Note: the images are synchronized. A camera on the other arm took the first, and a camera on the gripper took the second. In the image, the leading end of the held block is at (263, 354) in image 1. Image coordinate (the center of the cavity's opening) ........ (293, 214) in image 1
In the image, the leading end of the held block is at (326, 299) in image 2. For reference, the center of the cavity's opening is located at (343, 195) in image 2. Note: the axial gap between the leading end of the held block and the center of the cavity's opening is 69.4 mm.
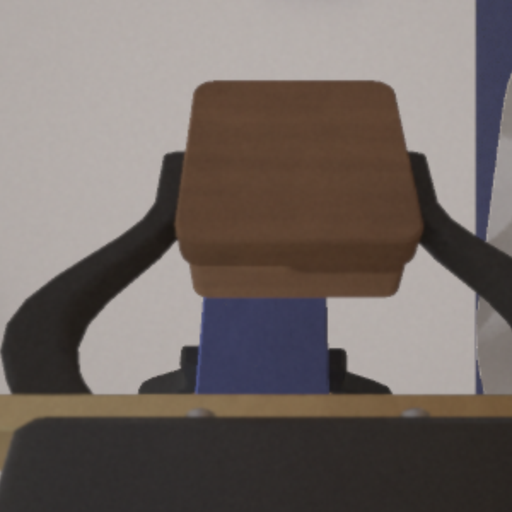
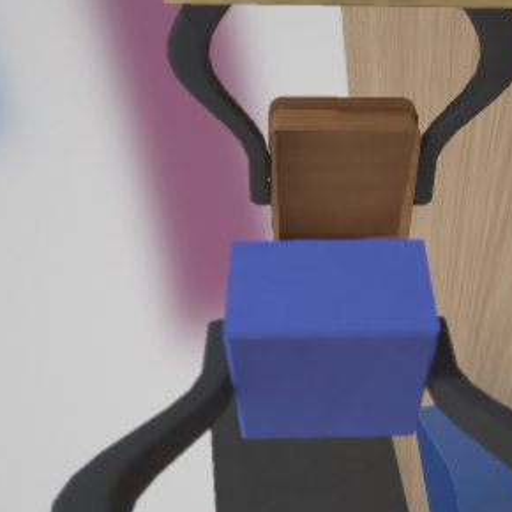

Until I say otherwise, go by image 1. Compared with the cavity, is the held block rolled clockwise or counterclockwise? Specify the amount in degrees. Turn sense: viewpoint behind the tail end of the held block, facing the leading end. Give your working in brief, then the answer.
Across its leading end, its midline runs from (201, 353) to (325, 356)
Matched to the cavity, that would run from (200, 354) to (325, 354)
So it's rolled about 1° counterclockwise
=> Counterclockwise, 1 deg

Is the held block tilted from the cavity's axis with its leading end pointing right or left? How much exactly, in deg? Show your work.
Leading end at (263, 354)
20 mm back along its center line: (263, 366)
If it were straight, that would be at (263, 379)
The difference has a component of 0.3 px left
At about 2.74 px/mm, that's 0.3 / 2.74 = 0.1 mm
Its tail end leans asin(0.1 / 20) = 0° that way
=> 0 deg

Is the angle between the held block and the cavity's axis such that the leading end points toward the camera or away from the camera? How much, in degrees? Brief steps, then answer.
Leading end at (263, 354)
20 mm back along its center line: (263, 366)
If it were straight, that would be at (263, 379)
The difference has a component of 12.3 px away from the camera
At about 2.65 px/mm, that's 12.3 / 2.65 = 4.6 mm
Its tail end leans asin(4.6 / 20) = 13° that way, so its leading end points toward the camera
=> Toward, 13 deg

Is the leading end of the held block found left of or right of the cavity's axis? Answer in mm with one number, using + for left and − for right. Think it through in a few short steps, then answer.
Leading end at (263, 354), cavity at (293, 214)
Gap along the axis ≈ 69.4 mm
Pushed straight in, it lands at (260, 231)
Its miss has a component of 33.5 px left
Scale that way ≈ 3.83 px/mm
Offset = 33.5 / 3.83 = 8.7 mm
=> 8.7

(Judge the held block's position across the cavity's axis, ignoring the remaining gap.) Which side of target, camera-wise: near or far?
Near.

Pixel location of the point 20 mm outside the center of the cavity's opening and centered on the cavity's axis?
(292, 258)

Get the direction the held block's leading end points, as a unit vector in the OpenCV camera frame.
[0.00, -0.51, -0.86]

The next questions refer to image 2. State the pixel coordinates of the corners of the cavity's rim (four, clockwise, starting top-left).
(275, 130), (416, 131), (402, 251), (278, 251)

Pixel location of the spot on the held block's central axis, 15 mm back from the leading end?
(328, 346)

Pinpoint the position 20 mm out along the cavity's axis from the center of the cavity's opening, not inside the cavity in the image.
(347, 223)

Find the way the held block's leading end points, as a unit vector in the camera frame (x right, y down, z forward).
[-0.02, -0.78, 0.63]

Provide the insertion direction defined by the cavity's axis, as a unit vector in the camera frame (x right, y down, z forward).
[-0.03, -0.61, 0.79]

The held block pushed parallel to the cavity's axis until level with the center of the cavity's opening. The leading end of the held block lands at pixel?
(318, 180)
